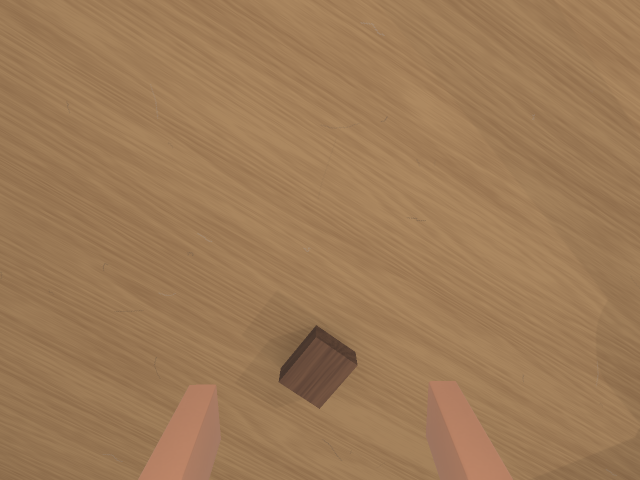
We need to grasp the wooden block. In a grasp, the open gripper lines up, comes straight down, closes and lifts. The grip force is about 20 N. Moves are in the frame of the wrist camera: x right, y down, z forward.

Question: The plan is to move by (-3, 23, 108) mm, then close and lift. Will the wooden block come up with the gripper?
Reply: Yes.

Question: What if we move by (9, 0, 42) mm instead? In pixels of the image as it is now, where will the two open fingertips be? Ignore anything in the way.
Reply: (266, 372) and (426, 370)

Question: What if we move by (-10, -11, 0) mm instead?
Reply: (185, 373) and (393, 370)

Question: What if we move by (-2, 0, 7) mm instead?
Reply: (217, 404) and (416, 401)

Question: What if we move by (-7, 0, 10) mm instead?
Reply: (203, 401) and (398, 398)

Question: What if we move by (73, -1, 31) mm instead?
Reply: (441, 378) and (610, 376)

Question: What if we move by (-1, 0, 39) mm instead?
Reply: (239, 374) and (401, 371)
